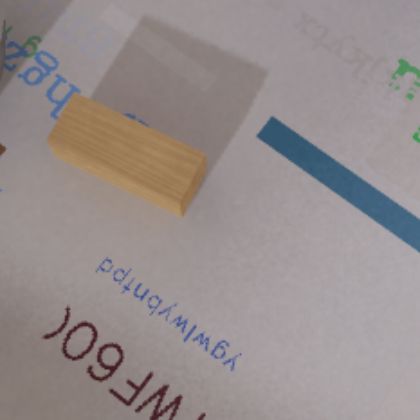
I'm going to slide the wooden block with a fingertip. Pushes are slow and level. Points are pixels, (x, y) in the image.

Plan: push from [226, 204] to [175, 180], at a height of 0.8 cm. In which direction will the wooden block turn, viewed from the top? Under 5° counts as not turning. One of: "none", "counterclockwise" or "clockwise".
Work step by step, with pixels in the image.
In the image, it goes mostly left.
The center of mass is at [128, 155].
The push's line passes through the center of mass.
Pushing left, through the center of mass, slides it with almost no turn.
Answer: none
